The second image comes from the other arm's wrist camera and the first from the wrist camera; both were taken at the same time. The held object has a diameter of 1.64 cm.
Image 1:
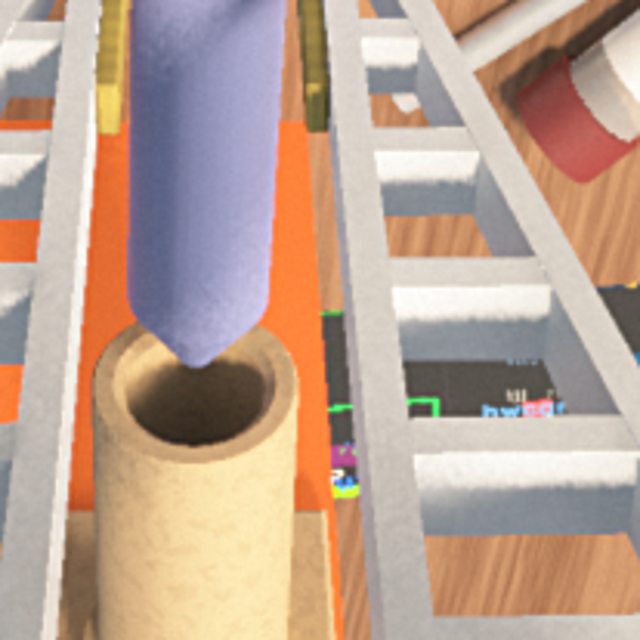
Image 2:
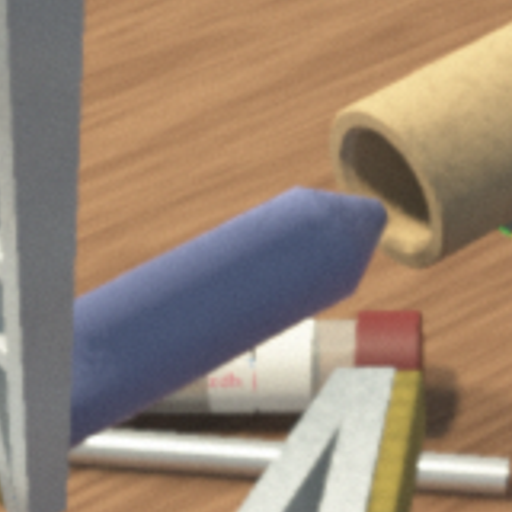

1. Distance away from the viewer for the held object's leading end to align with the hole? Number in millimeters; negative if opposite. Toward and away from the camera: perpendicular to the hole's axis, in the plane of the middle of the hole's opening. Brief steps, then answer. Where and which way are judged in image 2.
Image 2: tip at [379, 212], hole at [384, 190]
Image 1: tip at [195, 353], hole at [194, 381]
Let g be the gap along the axis, d the offset away from image 2's camera, and s the offset downward in image 2
s ≈ 2.3 mm
In image 2 it looks 2.1 mm out along the axis: 0.88 g + 0.48 d = 2.1
In image 1 it looks 0.0 mm across the axis (right is positive): 0.71 d - 0.71 s = 0.0
Solving: g = 1.1 mm, d = 2.3 mm
=> -2.3

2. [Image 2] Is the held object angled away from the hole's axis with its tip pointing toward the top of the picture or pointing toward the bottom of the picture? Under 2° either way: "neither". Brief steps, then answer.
Tip at [379, 212]
30 mm back along its center line: [194, 310]
If it were straight, that would be at [197, 312]
The difference has a component of 3.5 px toward the top of the picture
At about 7.81 px/mm, that's 3.5 / 7.81 = 0.4 mm
Its rear end leans asin(0.4 / 30) = 1° that way, so its tip points toward the bottom of the picture
=> neither
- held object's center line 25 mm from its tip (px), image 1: [201, 190]
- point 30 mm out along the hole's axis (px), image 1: [196, 184]
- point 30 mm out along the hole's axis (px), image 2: [202, 289]
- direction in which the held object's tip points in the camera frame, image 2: [0.70, -0.41, 0.58]
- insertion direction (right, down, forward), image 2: [0.69, -0.42, 0.59]
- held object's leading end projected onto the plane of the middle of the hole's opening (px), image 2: [385, 209]
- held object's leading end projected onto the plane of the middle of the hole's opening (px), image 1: [195, 360]
